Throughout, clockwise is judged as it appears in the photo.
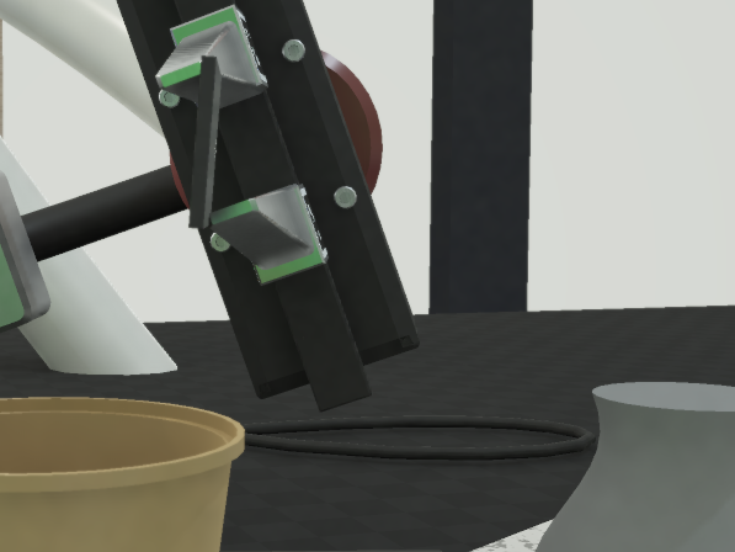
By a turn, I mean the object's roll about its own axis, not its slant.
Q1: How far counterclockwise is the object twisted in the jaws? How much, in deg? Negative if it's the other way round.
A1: -24

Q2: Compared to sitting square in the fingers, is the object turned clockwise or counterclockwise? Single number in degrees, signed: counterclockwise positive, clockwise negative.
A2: -24
